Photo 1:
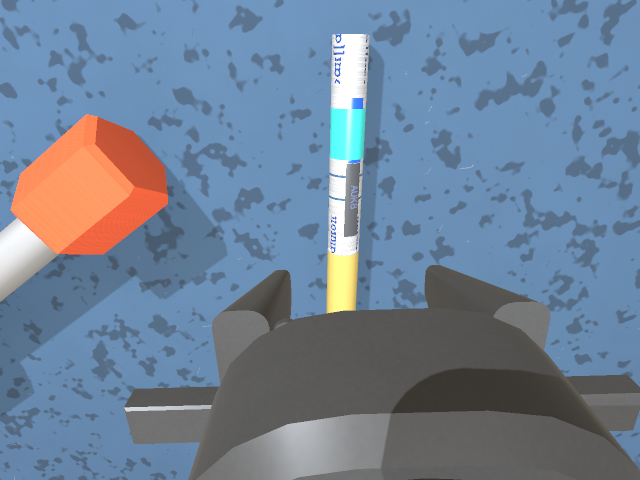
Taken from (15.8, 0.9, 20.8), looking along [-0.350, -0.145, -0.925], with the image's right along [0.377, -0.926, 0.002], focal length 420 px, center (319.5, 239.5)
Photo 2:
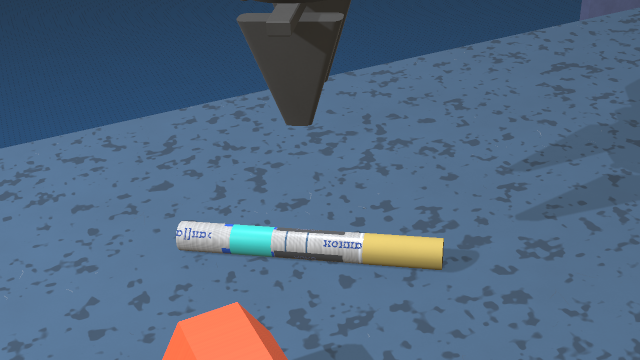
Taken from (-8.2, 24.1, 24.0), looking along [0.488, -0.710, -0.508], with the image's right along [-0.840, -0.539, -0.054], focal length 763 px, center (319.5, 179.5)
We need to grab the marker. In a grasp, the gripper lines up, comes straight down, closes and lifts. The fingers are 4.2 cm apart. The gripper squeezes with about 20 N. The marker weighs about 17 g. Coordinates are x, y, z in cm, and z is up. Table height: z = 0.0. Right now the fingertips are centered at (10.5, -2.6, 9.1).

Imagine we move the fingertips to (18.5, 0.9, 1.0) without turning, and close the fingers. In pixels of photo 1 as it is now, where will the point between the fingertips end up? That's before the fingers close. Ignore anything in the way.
(343, 3)

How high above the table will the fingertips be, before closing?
1.0 cm

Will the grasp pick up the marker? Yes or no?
No
